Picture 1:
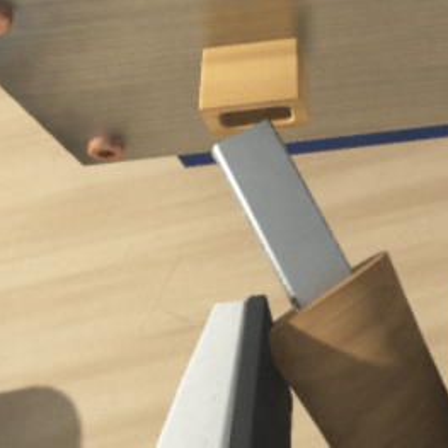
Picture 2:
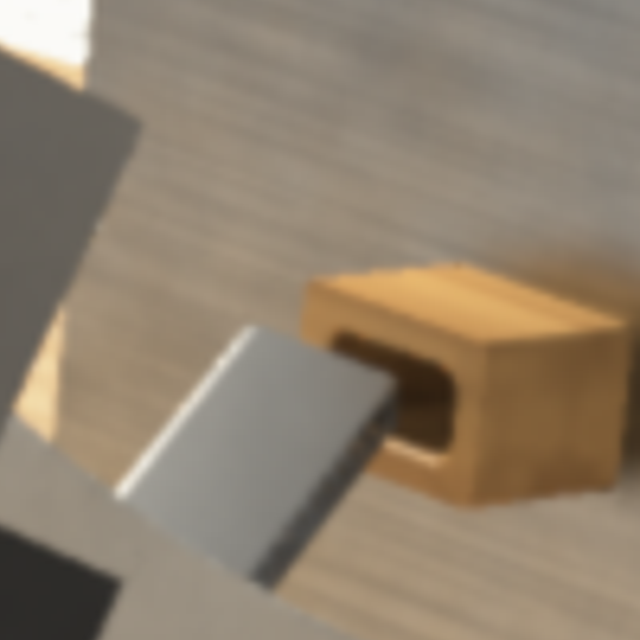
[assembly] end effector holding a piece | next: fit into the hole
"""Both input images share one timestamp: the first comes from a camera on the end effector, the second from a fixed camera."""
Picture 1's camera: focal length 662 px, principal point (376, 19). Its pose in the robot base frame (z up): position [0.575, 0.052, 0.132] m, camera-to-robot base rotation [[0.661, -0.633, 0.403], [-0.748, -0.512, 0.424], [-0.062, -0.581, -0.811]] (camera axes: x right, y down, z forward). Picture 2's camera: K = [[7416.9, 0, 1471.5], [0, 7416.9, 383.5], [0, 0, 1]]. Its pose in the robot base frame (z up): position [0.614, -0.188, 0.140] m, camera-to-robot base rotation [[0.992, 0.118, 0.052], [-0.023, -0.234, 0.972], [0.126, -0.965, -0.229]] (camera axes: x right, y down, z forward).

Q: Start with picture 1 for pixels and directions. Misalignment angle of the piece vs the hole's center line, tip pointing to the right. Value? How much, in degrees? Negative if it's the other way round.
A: -29
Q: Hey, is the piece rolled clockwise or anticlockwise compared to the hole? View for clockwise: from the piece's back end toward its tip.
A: Clockwise
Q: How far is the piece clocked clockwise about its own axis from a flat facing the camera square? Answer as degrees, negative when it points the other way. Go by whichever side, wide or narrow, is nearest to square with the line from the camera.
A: 13
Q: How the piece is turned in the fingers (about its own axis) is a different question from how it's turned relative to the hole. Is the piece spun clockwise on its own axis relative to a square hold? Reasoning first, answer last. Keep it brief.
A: Across its tip, its midline runs from (211, 149) to (268, 119)
Square in the fingers, that would run from (212, 150) to (268, 117)
So it's rolled about 23° clockwise
Answer: Yes
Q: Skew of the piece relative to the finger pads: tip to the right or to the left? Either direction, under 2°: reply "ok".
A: Left
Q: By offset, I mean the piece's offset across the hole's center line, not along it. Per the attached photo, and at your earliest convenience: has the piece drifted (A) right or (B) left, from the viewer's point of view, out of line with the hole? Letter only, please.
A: B
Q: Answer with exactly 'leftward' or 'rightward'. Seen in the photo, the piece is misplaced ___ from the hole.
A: leftward
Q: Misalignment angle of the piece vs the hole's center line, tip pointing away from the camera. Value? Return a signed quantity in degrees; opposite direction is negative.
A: -19
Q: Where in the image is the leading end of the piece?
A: (240, 134)
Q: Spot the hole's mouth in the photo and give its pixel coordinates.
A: (256, 118)
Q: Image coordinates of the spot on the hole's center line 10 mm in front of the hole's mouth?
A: (255, 210)
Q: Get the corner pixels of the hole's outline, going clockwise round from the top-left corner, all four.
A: (216, 114), (288, 106), (294, 121), (224, 129)
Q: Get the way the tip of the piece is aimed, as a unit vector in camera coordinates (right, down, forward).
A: [-0.50, -0.85, 0.17]
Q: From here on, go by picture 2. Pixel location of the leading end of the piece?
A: (323, 376)
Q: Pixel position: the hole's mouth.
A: (386, 394)
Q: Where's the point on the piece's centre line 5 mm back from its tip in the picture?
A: (266, 449)
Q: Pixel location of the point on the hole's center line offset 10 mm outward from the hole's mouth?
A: (178, 419)
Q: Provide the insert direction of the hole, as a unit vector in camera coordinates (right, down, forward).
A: [0.66, -0.09, 0.75]
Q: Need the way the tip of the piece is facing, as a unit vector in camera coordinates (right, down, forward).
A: [0.30, -0.54, 0.78]
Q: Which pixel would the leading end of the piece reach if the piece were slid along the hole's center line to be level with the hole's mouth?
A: (362, 371)
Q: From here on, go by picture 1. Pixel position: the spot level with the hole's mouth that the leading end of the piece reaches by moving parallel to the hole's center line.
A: (240, 117)
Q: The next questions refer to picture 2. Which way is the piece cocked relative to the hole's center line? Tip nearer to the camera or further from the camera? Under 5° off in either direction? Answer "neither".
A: Further
